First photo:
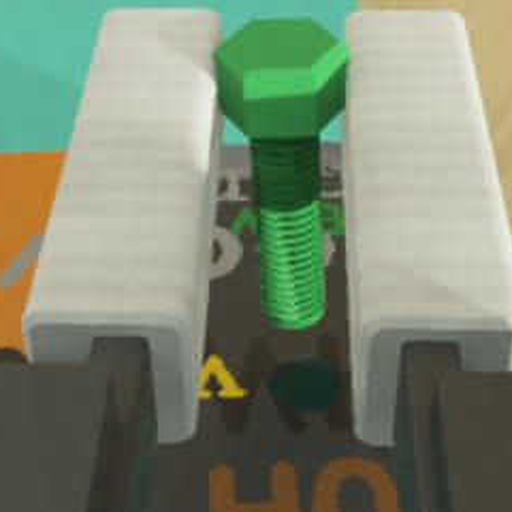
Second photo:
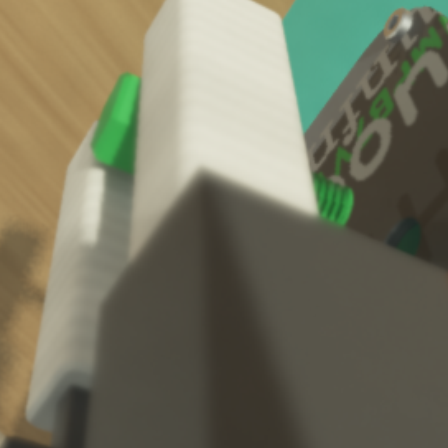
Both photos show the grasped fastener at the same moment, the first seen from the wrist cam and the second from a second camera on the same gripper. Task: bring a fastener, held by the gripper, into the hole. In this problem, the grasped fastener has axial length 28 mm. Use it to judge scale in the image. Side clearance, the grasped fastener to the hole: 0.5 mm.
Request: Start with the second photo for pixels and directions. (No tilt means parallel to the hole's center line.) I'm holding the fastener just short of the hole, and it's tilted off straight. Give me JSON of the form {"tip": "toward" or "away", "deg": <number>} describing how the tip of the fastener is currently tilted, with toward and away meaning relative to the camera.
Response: {"tip": "toward", "deg": 2}

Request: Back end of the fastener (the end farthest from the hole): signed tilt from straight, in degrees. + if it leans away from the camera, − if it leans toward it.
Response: 2°

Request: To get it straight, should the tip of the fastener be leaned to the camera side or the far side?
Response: Lean it 2° to the far side.

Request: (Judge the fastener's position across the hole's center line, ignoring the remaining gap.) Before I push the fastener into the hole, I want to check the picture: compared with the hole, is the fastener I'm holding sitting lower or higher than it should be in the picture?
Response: higher

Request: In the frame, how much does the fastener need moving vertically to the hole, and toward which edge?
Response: 1 mm, toward the bottom edge

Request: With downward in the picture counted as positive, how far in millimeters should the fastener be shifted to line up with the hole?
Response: +1 mm

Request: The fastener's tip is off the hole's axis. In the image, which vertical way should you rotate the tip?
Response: Down

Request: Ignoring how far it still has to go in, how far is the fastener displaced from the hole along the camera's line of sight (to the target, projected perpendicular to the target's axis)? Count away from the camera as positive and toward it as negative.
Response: +3 mm
